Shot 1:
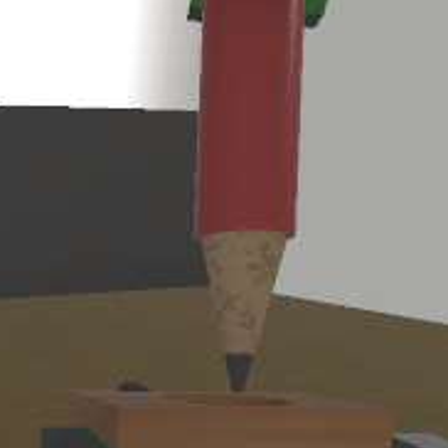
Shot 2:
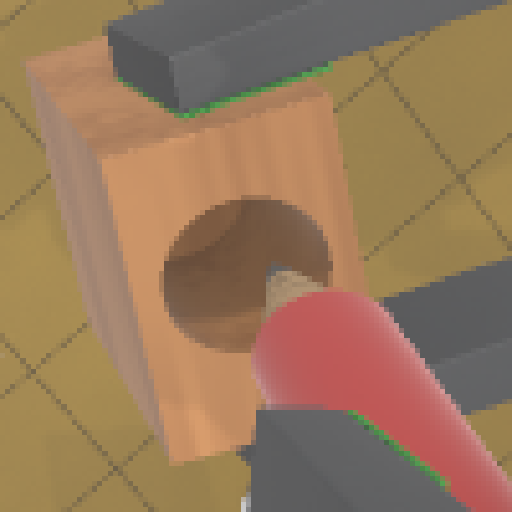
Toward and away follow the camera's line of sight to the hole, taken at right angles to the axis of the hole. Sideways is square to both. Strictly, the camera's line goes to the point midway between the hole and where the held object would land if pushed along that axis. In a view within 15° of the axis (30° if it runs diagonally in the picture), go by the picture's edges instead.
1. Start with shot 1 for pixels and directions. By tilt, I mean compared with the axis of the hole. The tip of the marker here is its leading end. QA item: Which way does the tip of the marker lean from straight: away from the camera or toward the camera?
The tip leans 6.1° toward the camera.

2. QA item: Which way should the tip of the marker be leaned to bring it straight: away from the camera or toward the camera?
The tip should be leaned 6.1° away from the camera.

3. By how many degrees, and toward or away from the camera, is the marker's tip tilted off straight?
6.1 degrees, toward the camera.

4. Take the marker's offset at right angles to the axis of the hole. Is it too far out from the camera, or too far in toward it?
Too far in toward the camera, 2.7 mm.

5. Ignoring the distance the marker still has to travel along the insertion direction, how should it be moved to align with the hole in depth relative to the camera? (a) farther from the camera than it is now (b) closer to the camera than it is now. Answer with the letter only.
a

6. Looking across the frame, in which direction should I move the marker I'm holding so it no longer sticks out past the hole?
To the left.

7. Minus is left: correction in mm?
-1.9 mm

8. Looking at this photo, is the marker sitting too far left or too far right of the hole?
It's sitting too far right.
